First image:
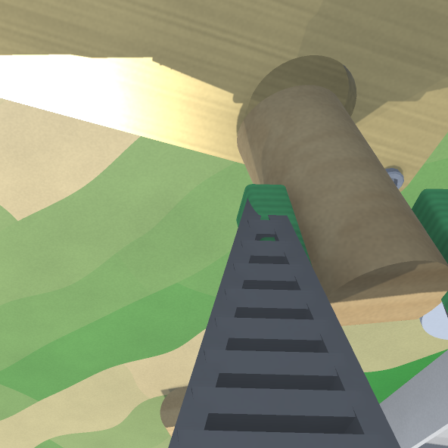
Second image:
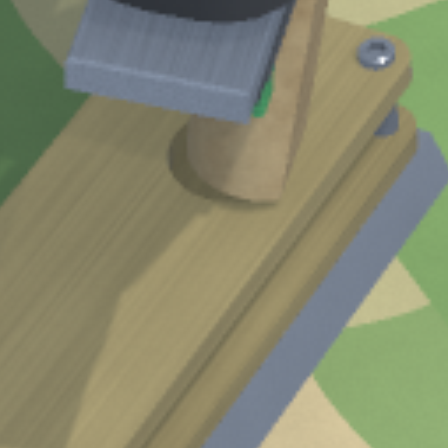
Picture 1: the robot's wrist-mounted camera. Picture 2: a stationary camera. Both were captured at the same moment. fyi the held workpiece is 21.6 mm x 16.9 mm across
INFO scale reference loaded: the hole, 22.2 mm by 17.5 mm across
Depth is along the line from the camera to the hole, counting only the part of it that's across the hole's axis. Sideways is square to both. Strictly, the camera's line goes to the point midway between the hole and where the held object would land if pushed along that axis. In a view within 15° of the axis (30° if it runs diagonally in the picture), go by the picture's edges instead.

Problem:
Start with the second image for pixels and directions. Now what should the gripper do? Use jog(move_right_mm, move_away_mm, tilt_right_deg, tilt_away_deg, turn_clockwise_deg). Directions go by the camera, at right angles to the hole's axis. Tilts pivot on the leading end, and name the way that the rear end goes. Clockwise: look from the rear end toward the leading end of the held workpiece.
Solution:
jog(-2.6, 3.5, -13, -1, 16)
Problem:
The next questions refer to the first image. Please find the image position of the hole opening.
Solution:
(301, 107)
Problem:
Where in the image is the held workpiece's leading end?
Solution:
(288, 129)
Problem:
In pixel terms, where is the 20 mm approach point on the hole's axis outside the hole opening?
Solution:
(337, 156)
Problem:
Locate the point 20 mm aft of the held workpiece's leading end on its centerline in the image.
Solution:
(326, 198)
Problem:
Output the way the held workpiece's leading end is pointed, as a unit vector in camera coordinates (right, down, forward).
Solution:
[-0.12, -0.75, 0.65]
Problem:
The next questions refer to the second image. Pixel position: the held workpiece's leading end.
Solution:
(254, 153)
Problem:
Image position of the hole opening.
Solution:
(237, 151)
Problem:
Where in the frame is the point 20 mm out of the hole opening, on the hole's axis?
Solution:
(223, 55)
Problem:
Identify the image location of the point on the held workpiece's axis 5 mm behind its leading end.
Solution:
(258, 129)
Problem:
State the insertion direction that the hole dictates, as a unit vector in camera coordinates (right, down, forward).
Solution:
[0.12, 0.64, 0.76]
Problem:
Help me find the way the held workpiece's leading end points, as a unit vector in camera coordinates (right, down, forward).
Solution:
[-0.11, 0.67, 0.74]
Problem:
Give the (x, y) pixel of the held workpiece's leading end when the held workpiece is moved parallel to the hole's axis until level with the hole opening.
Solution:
(256, 164)
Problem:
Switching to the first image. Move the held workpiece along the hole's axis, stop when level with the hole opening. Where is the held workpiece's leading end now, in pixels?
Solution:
(285, 124)
